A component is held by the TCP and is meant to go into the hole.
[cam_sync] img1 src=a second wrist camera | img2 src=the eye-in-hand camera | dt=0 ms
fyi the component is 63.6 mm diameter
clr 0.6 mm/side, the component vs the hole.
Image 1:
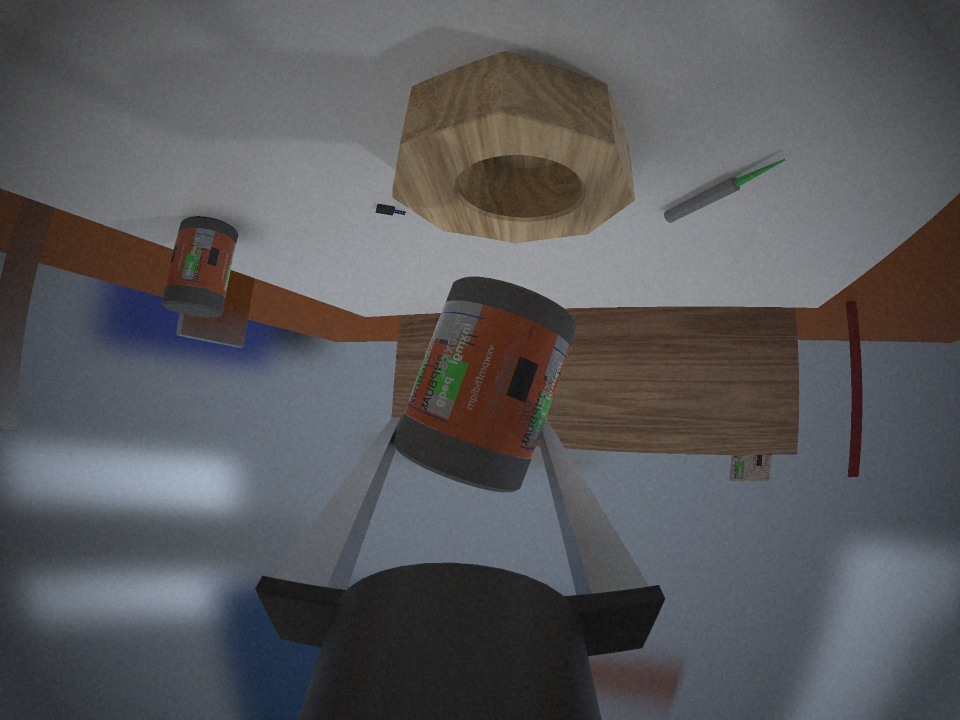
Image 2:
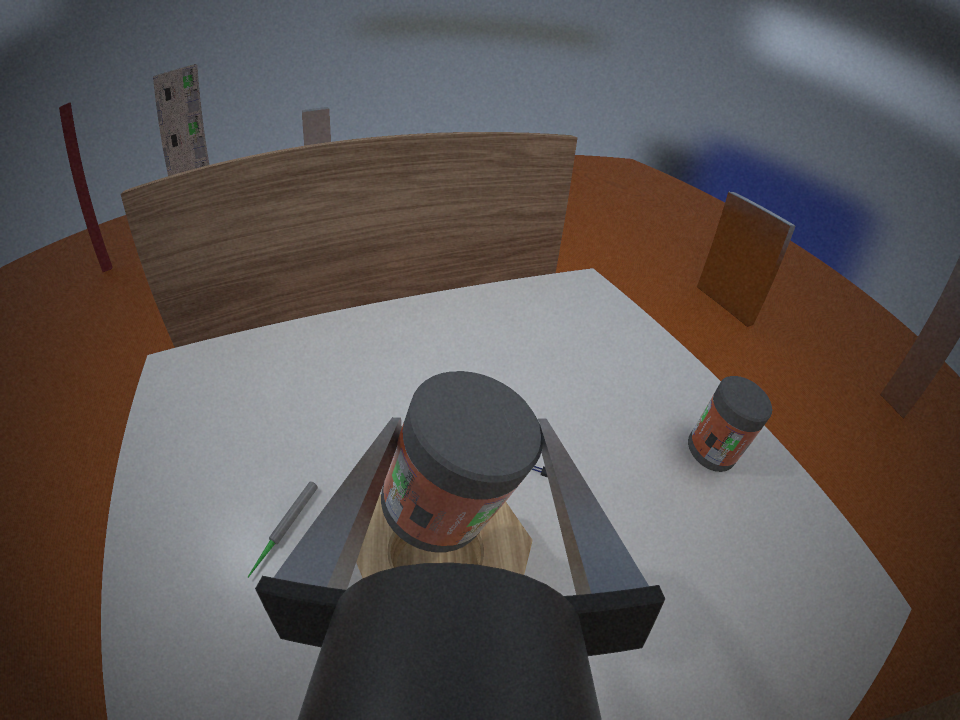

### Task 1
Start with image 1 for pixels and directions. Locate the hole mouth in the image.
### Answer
(520, 192)
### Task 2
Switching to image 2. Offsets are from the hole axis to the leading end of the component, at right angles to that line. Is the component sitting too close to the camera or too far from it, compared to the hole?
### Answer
Too far
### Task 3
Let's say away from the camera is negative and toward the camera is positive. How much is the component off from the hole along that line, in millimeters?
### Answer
-5.8 mm
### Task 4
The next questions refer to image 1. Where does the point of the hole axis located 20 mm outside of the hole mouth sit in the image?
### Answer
(518, 226)
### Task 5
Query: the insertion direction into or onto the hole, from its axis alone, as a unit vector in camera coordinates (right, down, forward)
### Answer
[0.06, -0.99, 0.13]
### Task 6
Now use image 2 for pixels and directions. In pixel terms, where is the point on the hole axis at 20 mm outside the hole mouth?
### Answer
(434, 539)
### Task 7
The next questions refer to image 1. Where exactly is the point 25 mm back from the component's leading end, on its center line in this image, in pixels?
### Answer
(498, 351)
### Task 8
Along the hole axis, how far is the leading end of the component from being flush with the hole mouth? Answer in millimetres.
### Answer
58.8 mm
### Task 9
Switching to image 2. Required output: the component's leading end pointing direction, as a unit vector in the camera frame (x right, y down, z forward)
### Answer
[-0.34, 0.73, 0.60]
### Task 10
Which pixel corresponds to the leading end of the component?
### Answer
(433, 504)
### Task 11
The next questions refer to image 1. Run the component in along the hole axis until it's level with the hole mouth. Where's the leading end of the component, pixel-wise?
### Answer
(519, 198)
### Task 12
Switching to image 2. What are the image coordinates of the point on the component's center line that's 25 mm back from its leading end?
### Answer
(444, 484)
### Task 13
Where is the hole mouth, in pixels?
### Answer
(435, 550)
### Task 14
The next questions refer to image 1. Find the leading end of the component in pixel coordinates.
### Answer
(515, 303)
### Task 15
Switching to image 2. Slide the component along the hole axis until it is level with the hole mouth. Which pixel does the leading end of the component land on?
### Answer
(435, 543)
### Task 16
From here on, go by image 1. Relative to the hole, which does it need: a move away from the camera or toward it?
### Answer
toward
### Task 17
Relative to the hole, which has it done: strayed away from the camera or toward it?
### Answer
away
